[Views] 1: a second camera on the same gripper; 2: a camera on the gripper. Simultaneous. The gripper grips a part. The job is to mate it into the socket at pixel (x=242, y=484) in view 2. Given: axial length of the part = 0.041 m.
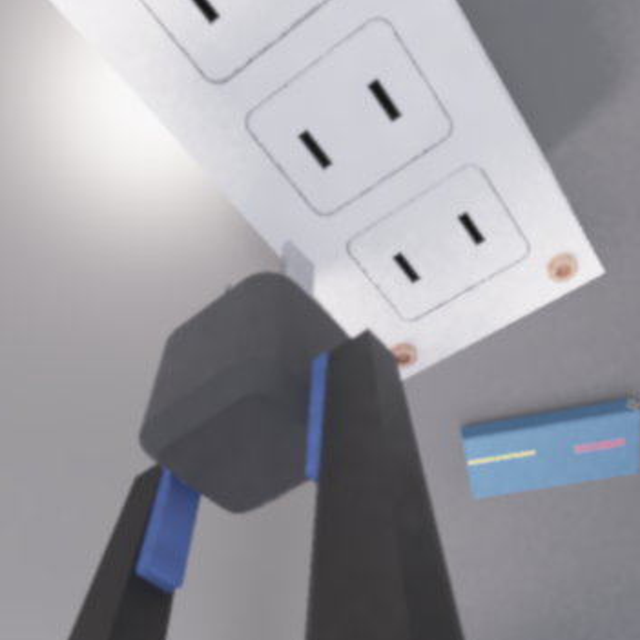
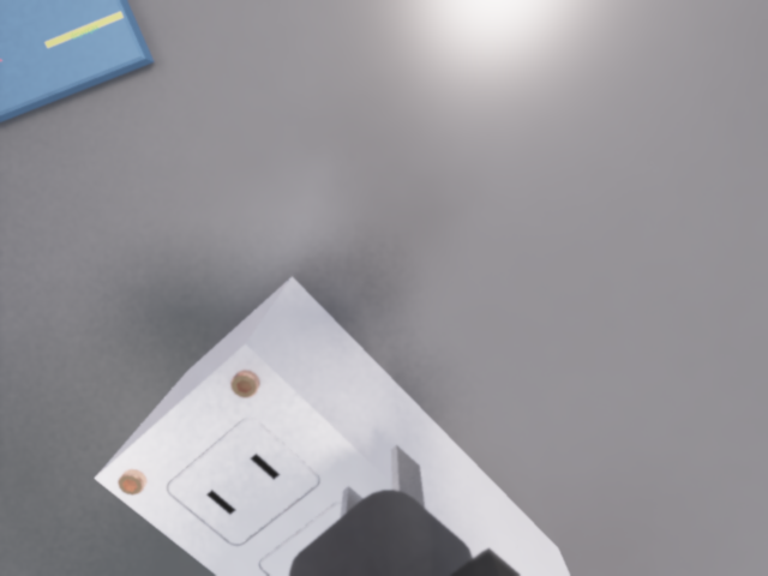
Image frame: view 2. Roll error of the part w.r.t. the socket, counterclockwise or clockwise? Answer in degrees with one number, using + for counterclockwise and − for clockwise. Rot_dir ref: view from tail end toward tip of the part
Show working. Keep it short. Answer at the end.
Across its tip, its midline runs from (354, 498) to (408, 453)
Matched to the socket, that would run from (353, 497) to (409, 455)
So it's rolled about 3° counterclockwise
Answer: 3
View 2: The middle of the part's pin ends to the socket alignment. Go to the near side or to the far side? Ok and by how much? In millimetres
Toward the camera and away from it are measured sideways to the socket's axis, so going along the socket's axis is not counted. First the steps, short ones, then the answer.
View 2: tip at (381, 476), socket at (242, 484)
View 1: tip at (269, 275), socket at (438, 248)
Let g be the gap along the axis, d the offset away from view 2's camera, and s the offset to the right in view 2
s ≈ 25.9 mm
In view 2 it looks -9.0 mm out along the axis: 0.66 g + 0.74 d - 0.14 s = -9.0
In view 1 it looks -2.1 mm out along the axis: 0.52 g - 0.71 d - 0.47 s = -2.1
Solving: g = 4.3 mm, d = -11.1 mm
Answer: 11.1 mm to the far side
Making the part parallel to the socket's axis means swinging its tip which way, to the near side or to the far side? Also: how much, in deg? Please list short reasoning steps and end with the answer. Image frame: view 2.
If it were straight, the part would be seen about 38° from end-on
It's seen about 38° from end-on
Its tail end leans 38 - 38 = 0°
Answer: 0 deg
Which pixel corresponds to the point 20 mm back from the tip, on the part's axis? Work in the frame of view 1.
(260, 350)
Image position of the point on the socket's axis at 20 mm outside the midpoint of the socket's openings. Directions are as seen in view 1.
(453, 318)
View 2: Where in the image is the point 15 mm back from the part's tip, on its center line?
(381, 538)
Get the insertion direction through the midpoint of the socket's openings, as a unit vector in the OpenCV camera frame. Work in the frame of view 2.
[-0.01, -0.28, 0.96]
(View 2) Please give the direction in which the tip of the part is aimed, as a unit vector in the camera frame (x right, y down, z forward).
[0.00, -0.28, 0.96]
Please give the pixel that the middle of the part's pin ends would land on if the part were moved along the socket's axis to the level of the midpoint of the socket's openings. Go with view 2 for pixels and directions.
(381, 462)
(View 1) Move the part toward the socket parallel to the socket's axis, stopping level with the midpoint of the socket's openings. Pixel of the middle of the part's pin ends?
(271, 261)
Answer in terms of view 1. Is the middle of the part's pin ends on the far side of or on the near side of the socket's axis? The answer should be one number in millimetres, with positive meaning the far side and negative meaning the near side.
1.1
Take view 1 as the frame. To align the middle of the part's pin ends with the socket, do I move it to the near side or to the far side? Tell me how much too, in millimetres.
1.1 mm to the near side
